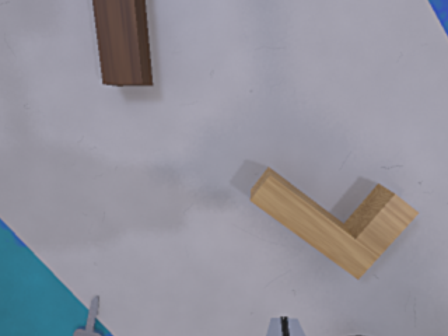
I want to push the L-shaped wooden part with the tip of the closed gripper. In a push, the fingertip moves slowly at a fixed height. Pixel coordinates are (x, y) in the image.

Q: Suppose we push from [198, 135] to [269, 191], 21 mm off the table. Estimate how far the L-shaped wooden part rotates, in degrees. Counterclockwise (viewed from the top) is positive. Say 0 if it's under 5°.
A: 0
